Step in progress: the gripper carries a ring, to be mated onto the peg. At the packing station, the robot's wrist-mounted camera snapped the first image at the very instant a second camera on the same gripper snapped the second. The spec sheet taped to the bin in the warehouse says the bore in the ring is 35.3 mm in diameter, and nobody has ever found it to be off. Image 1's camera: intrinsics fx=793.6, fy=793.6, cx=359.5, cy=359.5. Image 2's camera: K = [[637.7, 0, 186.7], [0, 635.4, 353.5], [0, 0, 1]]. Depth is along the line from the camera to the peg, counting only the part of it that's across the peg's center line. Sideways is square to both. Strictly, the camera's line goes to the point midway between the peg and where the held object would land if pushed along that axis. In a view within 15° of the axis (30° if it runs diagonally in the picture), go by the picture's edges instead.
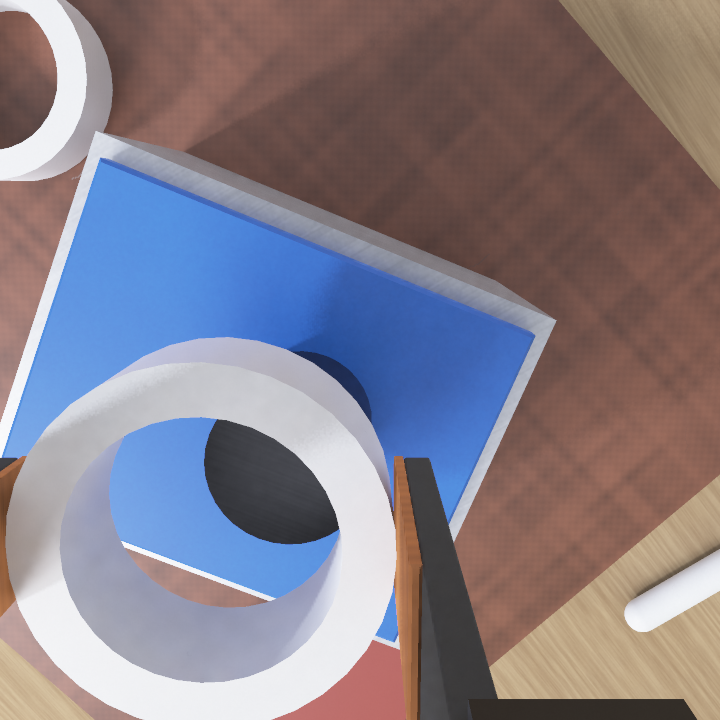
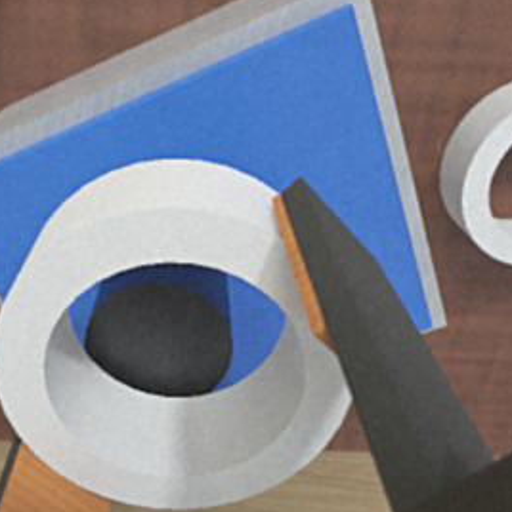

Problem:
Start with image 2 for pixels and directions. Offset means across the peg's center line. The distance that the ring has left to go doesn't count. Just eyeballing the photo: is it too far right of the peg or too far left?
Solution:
It's too far right.
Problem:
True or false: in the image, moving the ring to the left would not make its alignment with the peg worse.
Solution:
True
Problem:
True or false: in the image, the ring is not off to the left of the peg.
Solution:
True
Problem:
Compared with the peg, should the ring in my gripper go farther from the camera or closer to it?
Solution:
It should go farther from the camera.
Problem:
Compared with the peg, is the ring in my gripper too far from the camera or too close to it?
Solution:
It's too close to the camera.
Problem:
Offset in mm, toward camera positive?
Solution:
9 mm
